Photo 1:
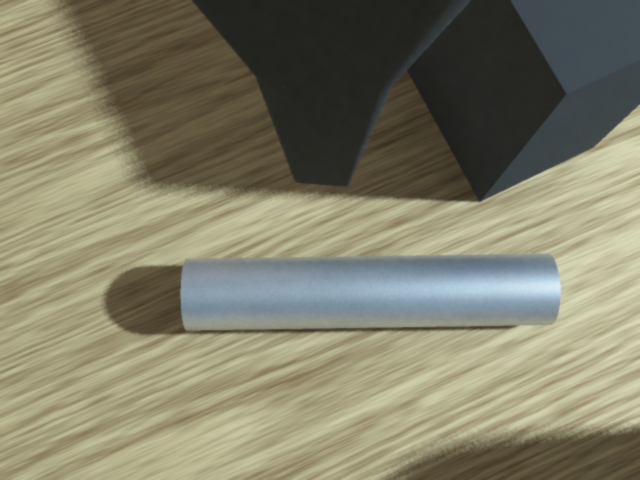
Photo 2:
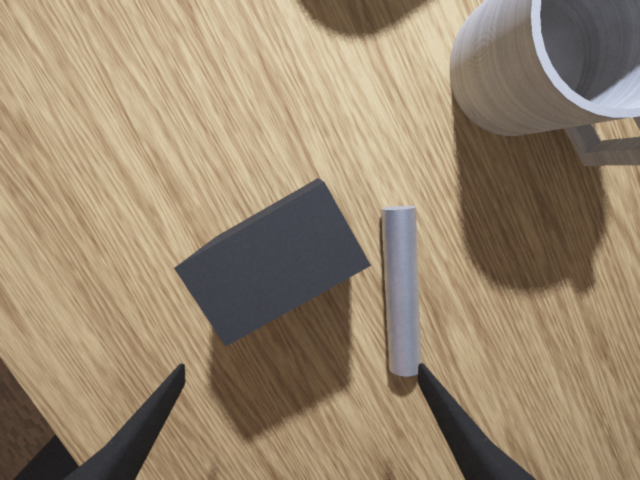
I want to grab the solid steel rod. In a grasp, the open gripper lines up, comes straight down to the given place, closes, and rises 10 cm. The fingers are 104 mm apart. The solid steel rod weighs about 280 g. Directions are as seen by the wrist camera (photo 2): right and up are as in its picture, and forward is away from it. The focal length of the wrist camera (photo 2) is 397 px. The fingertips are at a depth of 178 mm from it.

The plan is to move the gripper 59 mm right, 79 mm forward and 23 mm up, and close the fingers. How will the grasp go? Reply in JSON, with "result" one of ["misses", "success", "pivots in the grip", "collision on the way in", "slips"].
{"result": "success"}

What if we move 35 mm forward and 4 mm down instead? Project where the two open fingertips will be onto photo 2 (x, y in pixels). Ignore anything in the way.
(207, 357) and (401, 357)

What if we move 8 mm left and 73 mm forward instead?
(212, 333) and (377, 334)

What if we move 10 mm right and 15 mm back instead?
(197, 385) and (450, 385)

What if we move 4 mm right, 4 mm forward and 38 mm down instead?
(197, 454) and (424, 451)

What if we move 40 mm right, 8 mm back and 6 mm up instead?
(273, 364) and (514, 364)

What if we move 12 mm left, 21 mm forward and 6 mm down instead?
(176, 371) and (384, 371)

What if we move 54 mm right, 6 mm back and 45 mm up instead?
(306, 272) and (544, 274)

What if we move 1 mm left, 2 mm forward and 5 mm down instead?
(183, 382) and (414, 381)
